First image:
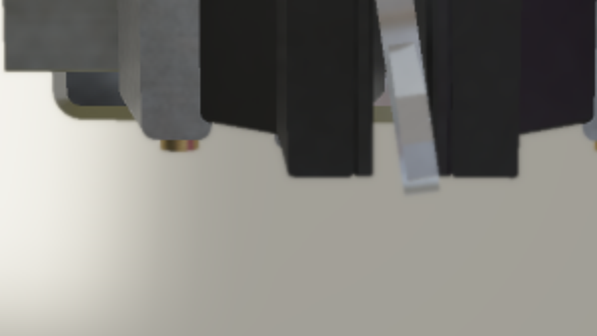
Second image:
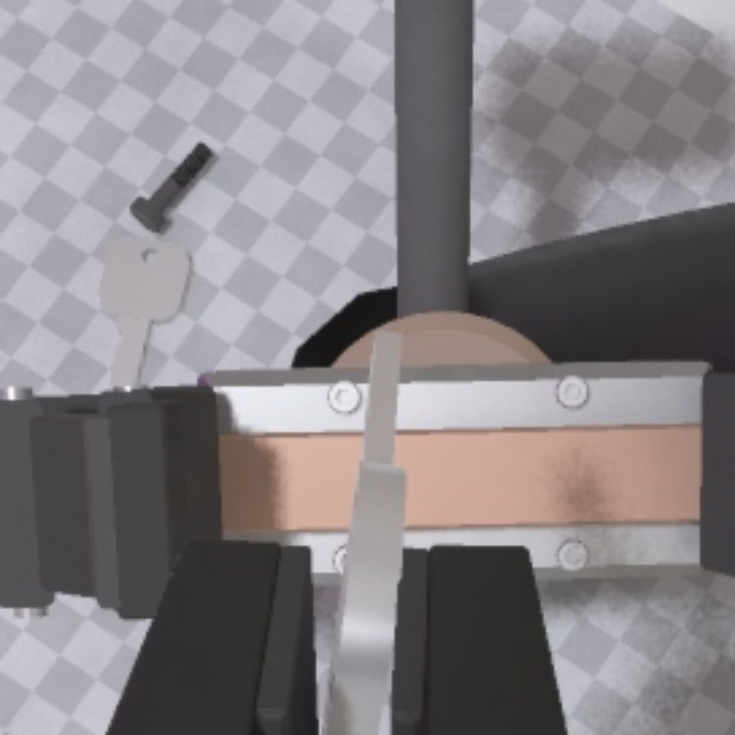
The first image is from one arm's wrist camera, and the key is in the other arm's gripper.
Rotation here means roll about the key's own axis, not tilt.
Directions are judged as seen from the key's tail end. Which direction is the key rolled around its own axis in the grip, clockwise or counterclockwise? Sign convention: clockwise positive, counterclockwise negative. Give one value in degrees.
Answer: 8

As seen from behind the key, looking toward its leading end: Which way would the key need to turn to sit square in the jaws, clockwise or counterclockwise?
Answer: Counterclockwise

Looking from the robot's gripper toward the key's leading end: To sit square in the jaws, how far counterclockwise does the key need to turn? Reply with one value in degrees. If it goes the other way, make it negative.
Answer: 8

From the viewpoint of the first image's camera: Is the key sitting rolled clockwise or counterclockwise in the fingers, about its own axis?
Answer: Counterclockwise
